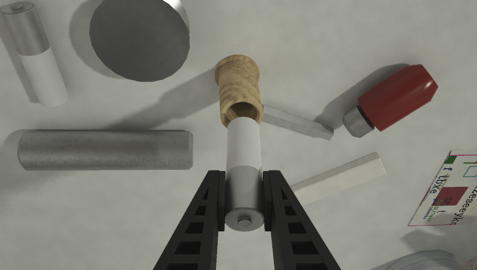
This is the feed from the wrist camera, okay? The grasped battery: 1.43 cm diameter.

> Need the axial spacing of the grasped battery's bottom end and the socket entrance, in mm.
9 mm
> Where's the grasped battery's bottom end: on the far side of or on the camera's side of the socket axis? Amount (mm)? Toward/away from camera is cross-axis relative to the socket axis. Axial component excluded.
0 mm
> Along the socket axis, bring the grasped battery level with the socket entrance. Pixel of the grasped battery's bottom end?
(241, 116)
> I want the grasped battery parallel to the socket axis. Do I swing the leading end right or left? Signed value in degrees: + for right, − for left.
-3.7
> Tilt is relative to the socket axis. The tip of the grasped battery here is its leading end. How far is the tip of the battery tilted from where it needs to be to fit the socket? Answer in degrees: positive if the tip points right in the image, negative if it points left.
+3.7°
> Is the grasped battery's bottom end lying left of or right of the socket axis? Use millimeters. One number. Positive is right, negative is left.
0
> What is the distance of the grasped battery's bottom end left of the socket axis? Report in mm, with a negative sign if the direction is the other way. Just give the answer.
0
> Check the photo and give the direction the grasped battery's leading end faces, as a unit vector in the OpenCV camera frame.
[0.00, -0.66, 0.75]
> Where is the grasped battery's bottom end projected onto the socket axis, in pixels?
(243, 128)
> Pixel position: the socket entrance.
(241, 116)
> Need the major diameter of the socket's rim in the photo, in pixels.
32 px
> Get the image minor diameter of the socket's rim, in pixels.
25 px
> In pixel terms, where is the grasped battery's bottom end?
(243, 128)
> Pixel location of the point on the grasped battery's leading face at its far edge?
(244, 140)
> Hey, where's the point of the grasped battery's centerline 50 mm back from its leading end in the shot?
(244, 220)
